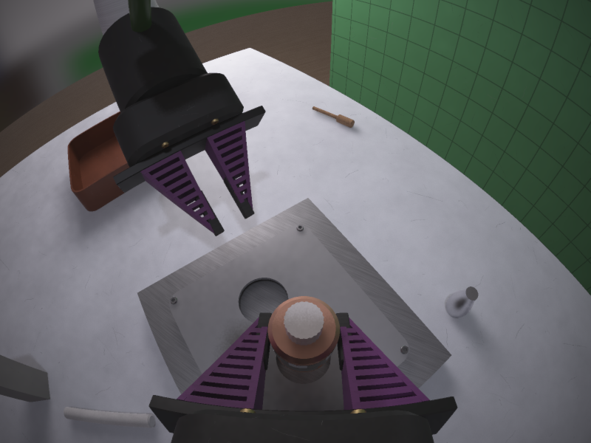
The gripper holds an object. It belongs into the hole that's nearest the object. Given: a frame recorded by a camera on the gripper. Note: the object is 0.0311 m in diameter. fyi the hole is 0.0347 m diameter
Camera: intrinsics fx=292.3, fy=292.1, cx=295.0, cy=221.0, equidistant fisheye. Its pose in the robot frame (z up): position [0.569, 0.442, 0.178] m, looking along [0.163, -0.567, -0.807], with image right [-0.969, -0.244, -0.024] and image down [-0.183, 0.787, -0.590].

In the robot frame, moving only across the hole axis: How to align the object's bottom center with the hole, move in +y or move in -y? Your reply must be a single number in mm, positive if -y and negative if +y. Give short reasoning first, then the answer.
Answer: Move right ≈ -0.1 mm, along [-0.97, -0.24, 0.00]
Move down in the image ≈ 1.8 mm, along [-0.24, 0.97, 0.00]
y: -0.1 × -0.24 + 1.8 × 0.97 = 1.8 mm
So: -1.8
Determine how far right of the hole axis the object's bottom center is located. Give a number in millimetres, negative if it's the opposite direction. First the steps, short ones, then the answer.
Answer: Bottom at [303, 344], hole at [303, 357]
Gap along the axis ≈ 32.5 mm
Pushed straight in, it lands at [303, 354]
Its miss has a component of 0.2 px right
Scale that way ≈ 1.59 px/mm
Offset = 0.2 / 1.59 = 0.1 mm
So: 0.1
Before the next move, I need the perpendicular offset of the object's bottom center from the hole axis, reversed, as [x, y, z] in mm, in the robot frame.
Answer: [-0.3, 1.8, 0.0]
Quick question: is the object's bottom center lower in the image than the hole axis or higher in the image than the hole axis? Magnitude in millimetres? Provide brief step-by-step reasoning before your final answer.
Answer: Bottom at [303, 344], hole at [303, 357]
Gap along the axis ≈ 32.5 mm
Pushed straight in, it lands at [303, 354]
Its miss has a component of 2.7 px up in the image
Scale that way ≈ 1.51 px/mm
Offset = 2.7 / 1.51 = 1.8 mm
So: 1.8 mm higher
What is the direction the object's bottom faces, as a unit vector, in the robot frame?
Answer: [0.00, 0.00, -1.00]
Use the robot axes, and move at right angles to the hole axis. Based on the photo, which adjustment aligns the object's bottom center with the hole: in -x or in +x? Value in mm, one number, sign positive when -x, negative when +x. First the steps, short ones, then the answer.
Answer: Move right ≈ -0.1 mm, along [-0.97, -0.24, 0.00]
Move down in the image ≈ 1.8 mm, along [-0.24, 0.97, 0.00]
x: -0.1 × -0.97 + 1.8 × -0.24 = -0.3 mm
So: 0.3
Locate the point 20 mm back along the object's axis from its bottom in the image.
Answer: [303, 335]
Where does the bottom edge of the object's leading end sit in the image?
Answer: [304, 368]
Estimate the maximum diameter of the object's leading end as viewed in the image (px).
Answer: 51
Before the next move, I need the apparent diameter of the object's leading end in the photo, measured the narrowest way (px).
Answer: 48
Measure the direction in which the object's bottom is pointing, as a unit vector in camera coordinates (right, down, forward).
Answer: [0.02, 0.59, 0.81]
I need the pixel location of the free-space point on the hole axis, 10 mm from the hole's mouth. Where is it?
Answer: [303, 354]
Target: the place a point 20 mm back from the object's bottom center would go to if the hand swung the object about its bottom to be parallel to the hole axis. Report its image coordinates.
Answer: [303, 335]
